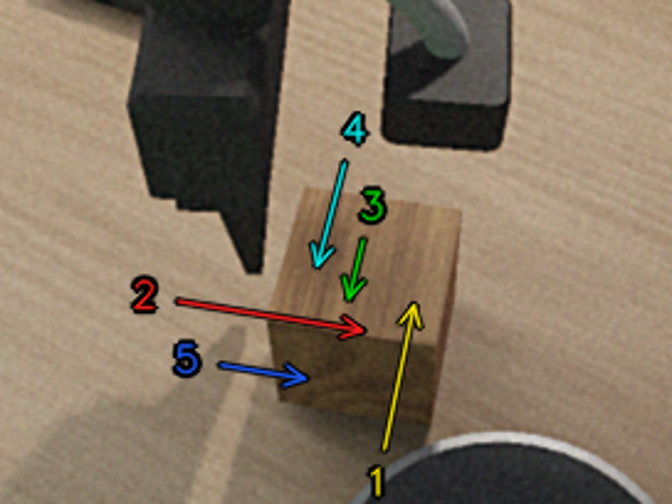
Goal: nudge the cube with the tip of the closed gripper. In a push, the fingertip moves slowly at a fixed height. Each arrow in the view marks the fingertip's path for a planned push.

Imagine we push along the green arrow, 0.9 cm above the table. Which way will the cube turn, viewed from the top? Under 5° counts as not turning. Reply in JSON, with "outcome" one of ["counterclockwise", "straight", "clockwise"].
{"outcome": "counterclockwise"}
